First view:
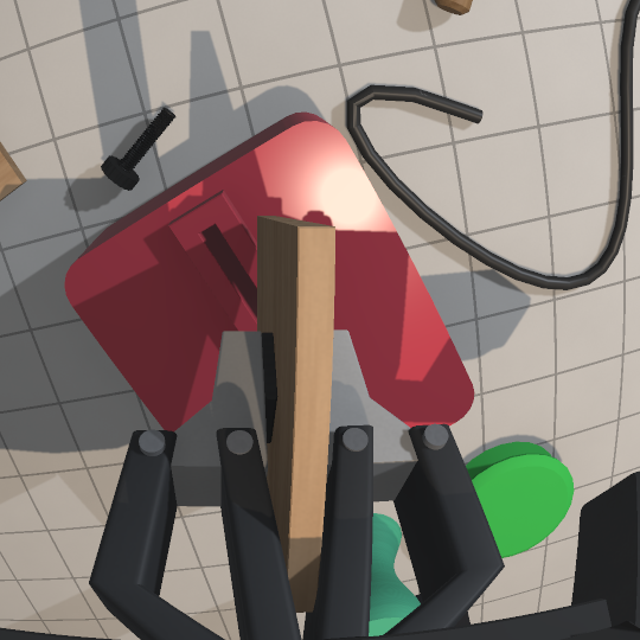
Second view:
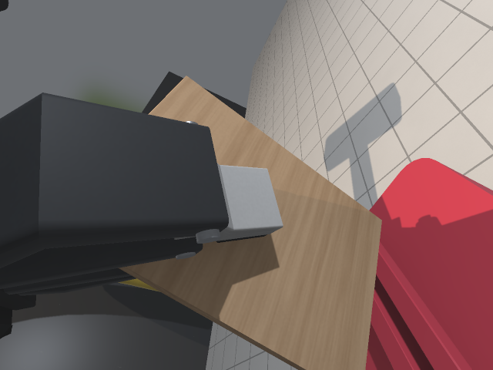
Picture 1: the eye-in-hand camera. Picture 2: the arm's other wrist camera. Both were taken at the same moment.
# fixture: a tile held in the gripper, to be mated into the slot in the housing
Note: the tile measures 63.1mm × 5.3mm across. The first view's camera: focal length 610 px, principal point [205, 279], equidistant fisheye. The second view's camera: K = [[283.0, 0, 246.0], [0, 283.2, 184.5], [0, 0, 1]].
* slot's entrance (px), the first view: [261, 313]
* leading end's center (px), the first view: [265, 322]
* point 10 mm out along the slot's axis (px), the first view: [261, 327]
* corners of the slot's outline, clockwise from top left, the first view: [198, 233], [215, 224], [318, 386], [303, 394]
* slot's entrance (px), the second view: [385, 304]
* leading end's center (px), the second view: [368, 294]
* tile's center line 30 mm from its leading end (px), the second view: [301, 250]
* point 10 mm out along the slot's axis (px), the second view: [363, 296]
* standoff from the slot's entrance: 8.9 mm
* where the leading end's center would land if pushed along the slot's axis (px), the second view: [387, 301]
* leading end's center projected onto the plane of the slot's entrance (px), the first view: [265, 311]
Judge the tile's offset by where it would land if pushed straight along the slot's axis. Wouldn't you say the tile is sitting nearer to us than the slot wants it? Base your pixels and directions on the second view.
Yes
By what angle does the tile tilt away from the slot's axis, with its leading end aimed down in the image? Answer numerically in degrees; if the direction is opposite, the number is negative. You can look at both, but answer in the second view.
13
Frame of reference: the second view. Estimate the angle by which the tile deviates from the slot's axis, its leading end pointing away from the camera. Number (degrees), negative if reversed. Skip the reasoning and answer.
-1
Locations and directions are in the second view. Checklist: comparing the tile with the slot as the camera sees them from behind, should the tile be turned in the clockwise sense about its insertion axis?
No
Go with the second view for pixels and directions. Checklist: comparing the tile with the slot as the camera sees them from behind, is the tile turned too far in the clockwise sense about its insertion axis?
Yes
